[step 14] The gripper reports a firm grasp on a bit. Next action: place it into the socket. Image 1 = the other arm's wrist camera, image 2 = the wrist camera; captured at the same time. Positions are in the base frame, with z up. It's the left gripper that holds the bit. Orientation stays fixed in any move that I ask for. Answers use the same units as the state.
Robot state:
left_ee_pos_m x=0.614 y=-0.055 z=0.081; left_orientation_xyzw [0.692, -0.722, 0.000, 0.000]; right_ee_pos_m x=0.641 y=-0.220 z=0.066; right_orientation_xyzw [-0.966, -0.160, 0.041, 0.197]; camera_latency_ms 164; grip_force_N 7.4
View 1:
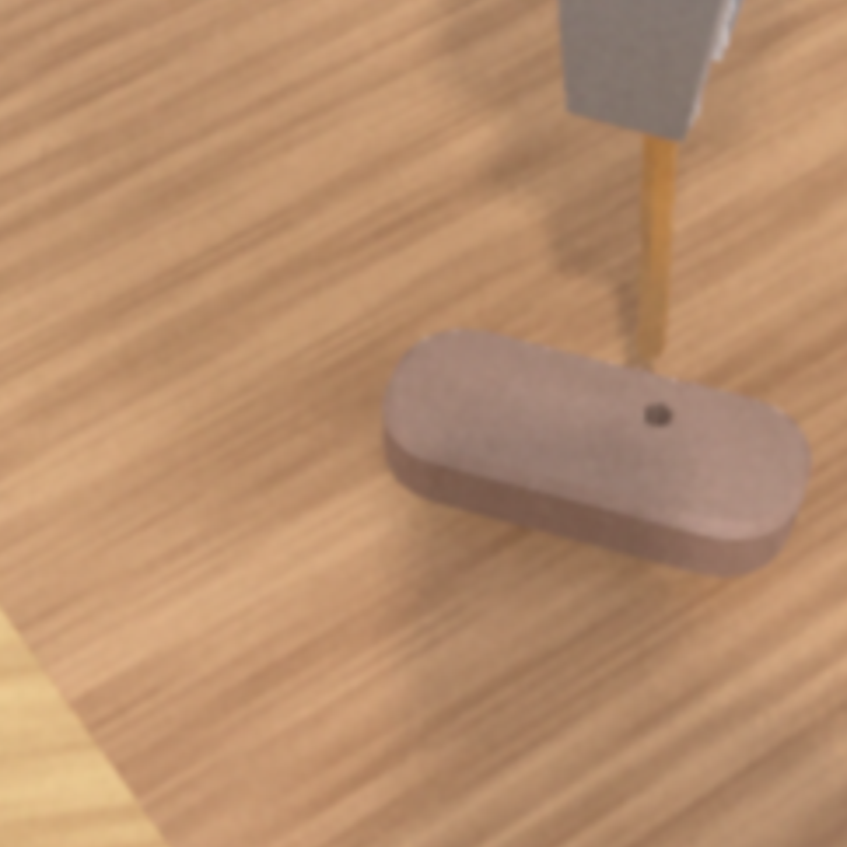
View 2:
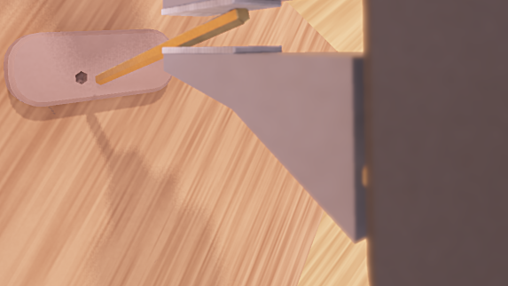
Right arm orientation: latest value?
[-0.966, -0.160, 0.041, 0.197]
